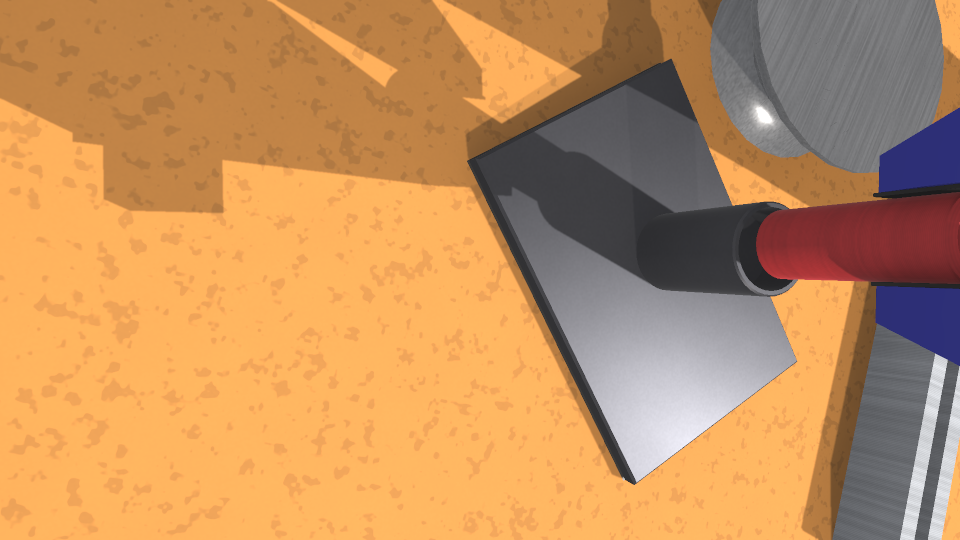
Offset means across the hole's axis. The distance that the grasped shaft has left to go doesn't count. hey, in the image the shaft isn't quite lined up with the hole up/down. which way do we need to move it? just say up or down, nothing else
down
